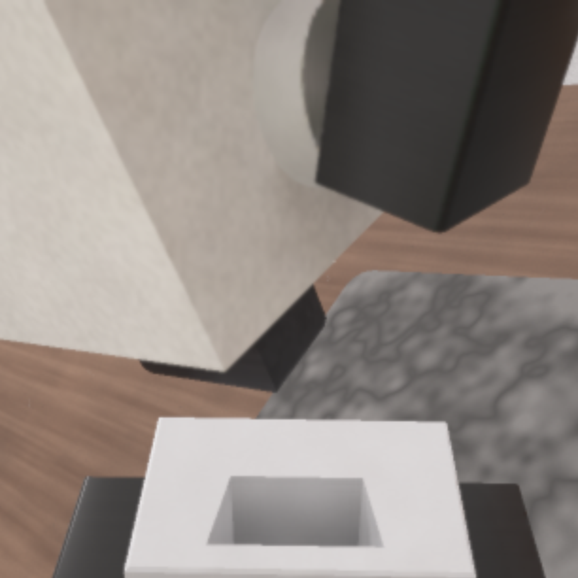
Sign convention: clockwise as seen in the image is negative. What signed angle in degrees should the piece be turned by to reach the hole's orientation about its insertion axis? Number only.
36
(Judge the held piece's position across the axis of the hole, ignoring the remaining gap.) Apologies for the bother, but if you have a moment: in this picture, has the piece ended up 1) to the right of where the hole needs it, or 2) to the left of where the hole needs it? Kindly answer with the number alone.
2
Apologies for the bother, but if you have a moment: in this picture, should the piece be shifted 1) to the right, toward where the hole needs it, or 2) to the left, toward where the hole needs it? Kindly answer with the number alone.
1
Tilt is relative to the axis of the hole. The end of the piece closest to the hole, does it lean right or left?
It leans right.
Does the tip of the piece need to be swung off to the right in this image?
No.
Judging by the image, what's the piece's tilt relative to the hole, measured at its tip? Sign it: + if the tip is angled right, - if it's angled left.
20°
